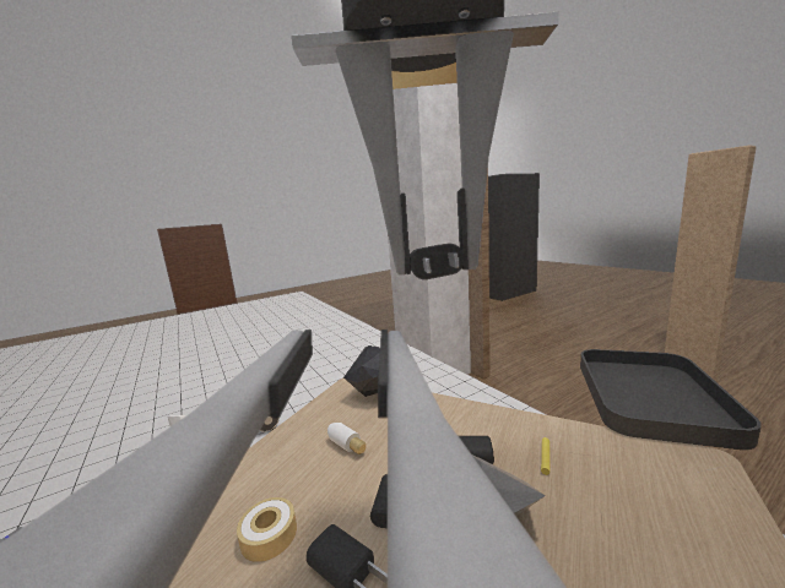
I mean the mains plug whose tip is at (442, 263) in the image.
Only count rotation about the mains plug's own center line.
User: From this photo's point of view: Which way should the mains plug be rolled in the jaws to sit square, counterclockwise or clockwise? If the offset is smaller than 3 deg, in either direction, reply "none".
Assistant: Clockwise

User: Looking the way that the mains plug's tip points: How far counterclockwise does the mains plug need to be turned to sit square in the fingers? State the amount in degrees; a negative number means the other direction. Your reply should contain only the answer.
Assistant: 7

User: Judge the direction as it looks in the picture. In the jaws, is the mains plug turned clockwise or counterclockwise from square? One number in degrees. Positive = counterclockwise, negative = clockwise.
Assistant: 7

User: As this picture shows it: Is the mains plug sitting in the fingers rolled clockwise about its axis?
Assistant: No
